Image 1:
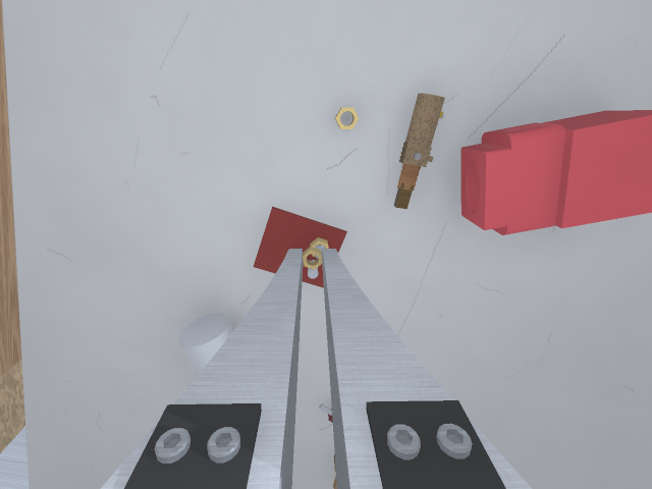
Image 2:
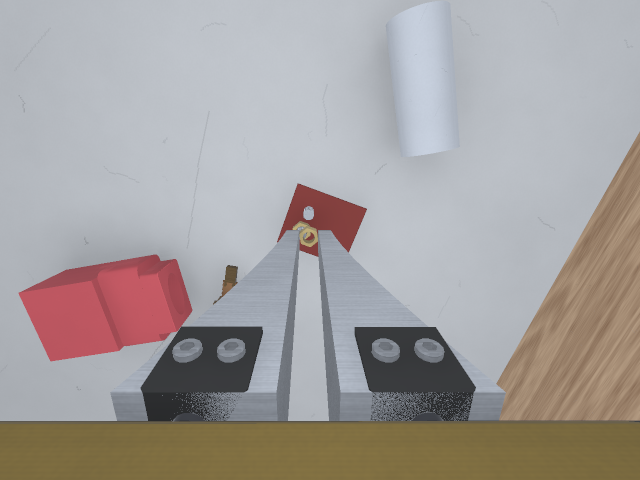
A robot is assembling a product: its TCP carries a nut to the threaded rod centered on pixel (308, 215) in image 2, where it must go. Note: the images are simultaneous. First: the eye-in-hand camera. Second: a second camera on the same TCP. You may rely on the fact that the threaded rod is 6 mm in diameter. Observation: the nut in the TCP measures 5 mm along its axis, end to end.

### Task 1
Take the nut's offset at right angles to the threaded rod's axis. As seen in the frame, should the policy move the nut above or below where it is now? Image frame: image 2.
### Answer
Above
